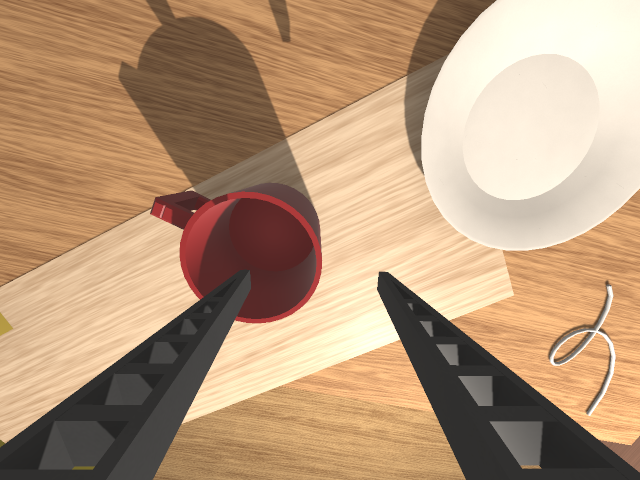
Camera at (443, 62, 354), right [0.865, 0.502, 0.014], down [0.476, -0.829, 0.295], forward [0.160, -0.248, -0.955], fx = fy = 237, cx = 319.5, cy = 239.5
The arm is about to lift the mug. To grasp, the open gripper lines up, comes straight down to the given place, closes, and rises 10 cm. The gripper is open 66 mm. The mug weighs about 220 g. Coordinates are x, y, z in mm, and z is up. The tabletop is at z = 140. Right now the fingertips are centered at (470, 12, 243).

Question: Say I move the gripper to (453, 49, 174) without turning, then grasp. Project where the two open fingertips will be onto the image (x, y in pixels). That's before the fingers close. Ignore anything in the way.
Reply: (274, 188) and (363, 190)

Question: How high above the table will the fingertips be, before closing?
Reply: 34 mm

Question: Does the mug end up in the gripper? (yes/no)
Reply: no

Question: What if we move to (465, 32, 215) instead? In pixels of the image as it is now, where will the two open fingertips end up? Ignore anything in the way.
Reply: (269, 229) and (377, 231)

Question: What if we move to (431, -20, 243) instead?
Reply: (156, 294) and (282, 295)
